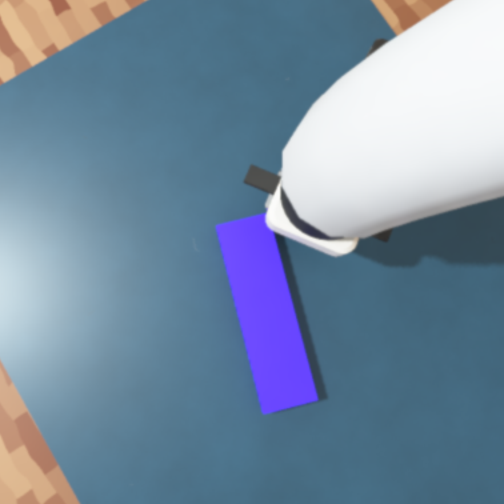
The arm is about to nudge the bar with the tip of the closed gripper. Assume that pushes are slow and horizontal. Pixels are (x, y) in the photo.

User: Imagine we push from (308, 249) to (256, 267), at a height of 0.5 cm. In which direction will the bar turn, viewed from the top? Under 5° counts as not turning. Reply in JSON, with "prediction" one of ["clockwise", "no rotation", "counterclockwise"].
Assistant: {"prediction": "counterclockwise"}

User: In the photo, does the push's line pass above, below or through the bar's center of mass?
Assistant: Above it

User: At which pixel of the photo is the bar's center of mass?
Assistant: (265, 310)
